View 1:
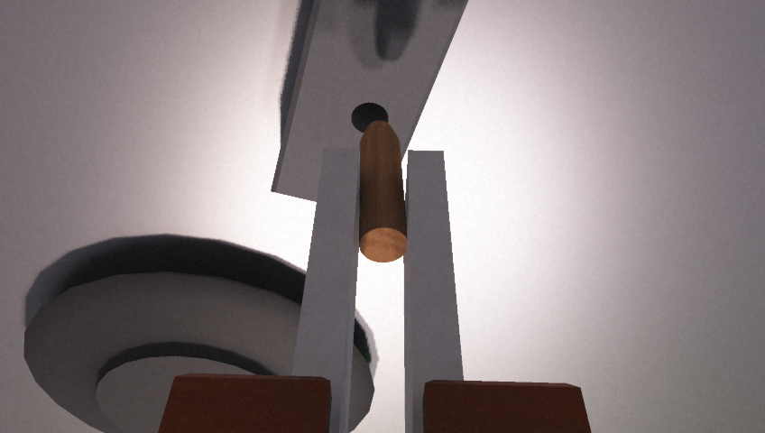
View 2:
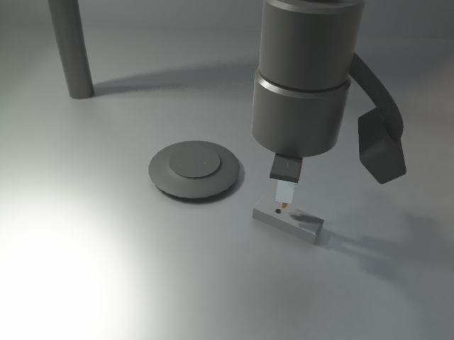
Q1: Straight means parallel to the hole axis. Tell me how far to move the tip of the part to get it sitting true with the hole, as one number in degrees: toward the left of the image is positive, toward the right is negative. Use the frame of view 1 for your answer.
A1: -2°
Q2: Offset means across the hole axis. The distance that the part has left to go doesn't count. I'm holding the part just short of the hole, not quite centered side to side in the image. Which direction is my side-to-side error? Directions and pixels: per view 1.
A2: Rightward.
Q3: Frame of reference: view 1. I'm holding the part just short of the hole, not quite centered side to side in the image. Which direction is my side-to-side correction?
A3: Leftward.
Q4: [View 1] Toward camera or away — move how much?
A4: 4 mm away from the camera.
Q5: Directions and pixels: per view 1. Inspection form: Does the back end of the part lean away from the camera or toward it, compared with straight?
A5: The back end leans 2° toward the camera.
